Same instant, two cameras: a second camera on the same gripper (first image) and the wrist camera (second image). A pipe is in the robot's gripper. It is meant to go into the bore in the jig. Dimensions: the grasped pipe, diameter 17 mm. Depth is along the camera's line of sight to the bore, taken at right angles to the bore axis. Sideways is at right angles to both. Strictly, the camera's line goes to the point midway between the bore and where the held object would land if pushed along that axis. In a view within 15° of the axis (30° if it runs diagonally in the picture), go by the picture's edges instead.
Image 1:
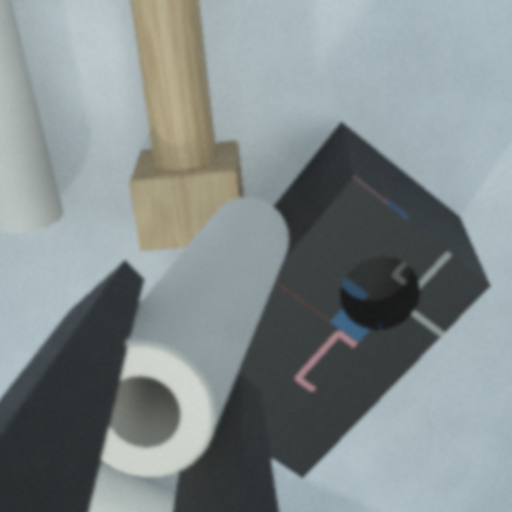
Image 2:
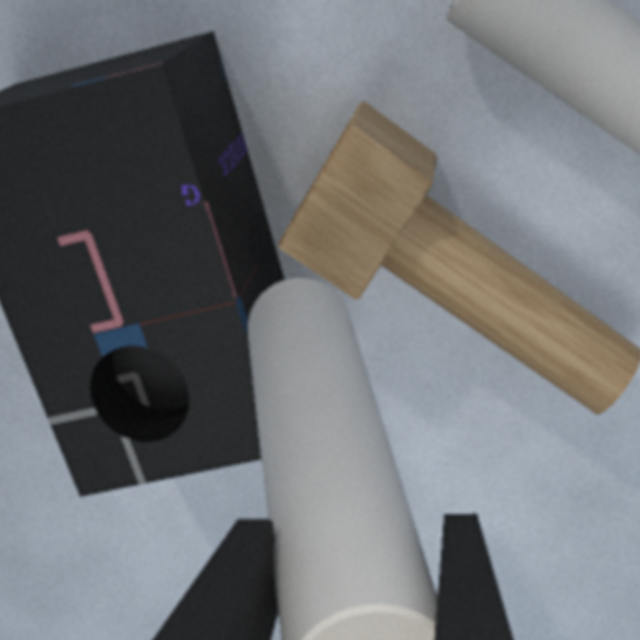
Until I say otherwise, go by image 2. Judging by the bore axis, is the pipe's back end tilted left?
no
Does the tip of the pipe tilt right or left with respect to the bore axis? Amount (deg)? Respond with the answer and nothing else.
left, 10 degrees
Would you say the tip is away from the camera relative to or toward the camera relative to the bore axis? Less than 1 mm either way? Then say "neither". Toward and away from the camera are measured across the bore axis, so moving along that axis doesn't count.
toward
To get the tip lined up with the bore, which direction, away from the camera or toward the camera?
away
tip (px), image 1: x=247, y=239
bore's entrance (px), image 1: x=380, y=294
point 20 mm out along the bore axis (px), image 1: x=388, y=335
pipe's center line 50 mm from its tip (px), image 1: x=210, y=300
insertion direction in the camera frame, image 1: [0.04, -0.55, 0.83]
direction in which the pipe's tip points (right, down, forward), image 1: [0.15, -0.40, 0.91]
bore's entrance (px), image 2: x=139, y=395
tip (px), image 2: x=300, y=330
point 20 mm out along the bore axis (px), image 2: x=110, y=439
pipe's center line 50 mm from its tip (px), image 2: x=327, y=459
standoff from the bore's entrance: 5 mm
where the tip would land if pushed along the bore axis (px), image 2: x=303, y=321
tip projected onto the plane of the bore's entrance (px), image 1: x=247, y=230
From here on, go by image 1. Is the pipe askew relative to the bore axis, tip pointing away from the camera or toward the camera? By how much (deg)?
away, 10 degrees
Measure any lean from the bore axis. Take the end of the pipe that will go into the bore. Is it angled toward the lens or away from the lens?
Away from the lens
